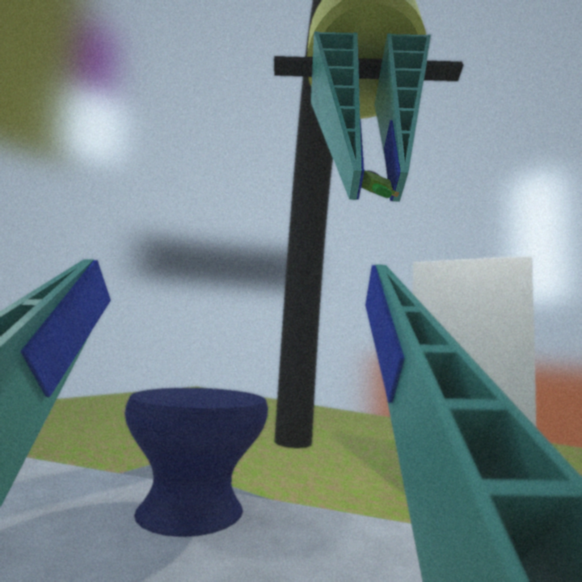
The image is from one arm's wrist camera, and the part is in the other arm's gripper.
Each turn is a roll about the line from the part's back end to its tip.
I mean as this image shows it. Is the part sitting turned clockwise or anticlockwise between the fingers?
clockwise
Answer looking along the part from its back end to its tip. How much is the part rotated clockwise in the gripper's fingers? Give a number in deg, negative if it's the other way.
-18
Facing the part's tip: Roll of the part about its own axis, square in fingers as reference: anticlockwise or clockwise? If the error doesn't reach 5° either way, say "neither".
clockwise
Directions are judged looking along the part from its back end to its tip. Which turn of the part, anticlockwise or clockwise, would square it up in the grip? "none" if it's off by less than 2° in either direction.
clockwise
